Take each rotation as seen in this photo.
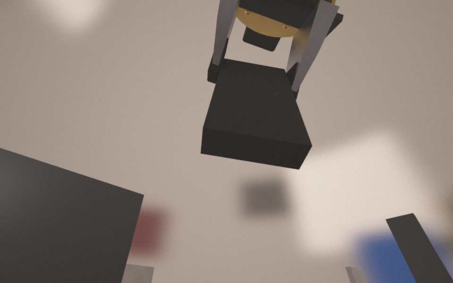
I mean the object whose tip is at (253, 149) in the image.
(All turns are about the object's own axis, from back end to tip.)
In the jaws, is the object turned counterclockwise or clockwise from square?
counterclockwise
